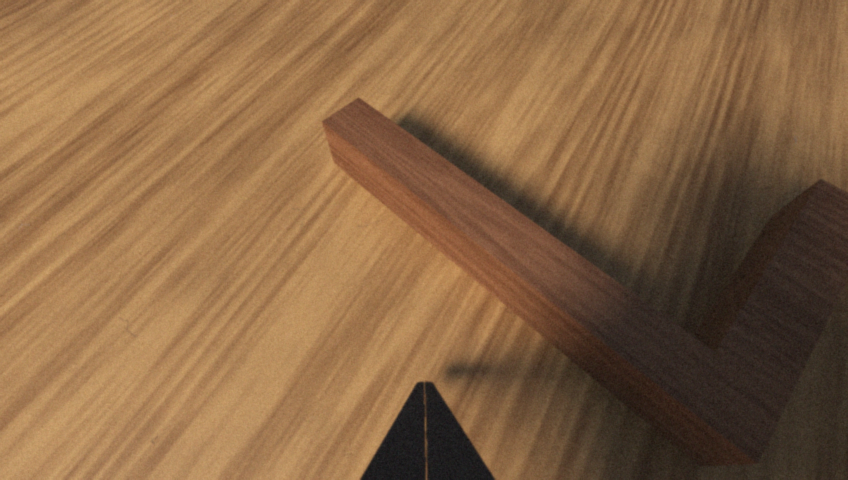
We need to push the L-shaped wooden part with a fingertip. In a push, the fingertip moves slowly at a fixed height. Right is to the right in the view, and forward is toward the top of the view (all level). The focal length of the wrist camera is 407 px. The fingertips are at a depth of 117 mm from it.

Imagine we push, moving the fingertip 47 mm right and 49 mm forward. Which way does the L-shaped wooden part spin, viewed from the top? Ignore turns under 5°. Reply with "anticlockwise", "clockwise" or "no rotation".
clockwise

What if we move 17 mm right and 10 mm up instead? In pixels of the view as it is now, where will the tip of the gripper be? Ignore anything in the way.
(490, 380)

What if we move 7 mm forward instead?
(424, 363)

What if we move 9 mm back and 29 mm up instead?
(424, 405)
